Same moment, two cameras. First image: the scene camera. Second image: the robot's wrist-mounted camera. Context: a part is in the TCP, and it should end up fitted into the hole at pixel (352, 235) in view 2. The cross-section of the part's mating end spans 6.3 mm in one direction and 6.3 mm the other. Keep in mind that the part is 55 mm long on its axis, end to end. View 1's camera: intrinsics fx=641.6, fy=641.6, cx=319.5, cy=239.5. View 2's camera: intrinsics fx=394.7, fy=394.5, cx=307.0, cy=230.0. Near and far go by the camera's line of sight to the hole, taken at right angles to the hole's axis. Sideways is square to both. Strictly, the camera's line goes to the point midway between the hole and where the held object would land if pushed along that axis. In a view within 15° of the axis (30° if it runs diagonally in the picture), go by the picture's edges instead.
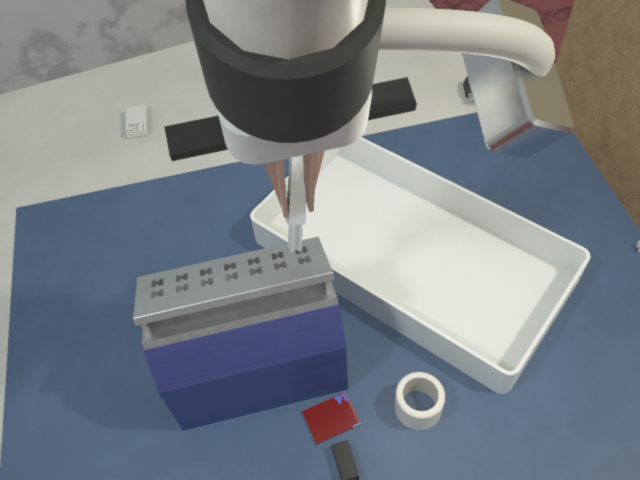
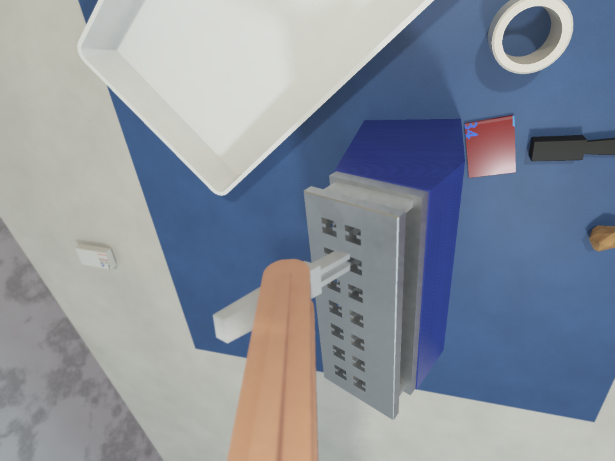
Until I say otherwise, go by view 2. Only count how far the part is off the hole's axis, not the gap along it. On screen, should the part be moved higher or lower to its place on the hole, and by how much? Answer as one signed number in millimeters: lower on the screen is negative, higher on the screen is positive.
+4.9 mm

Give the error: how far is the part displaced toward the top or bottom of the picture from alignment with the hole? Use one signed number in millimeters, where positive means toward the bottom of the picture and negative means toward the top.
+4.9 mm

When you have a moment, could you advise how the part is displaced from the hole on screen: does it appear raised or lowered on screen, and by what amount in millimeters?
Lowered, 4.9 mm

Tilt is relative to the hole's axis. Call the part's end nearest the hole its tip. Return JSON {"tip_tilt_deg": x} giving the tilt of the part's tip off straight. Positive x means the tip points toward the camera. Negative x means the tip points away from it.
{"tip_tilt_deg": -8}

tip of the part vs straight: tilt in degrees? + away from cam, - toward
+8°

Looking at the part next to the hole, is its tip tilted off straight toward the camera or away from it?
Its tip is tilted off away from the camera.

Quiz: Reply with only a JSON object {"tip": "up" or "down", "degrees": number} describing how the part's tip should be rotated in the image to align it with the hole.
{"tip": "up", "degrees": 7}

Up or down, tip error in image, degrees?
Down 7°

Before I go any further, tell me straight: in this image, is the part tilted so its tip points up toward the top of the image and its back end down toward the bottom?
No
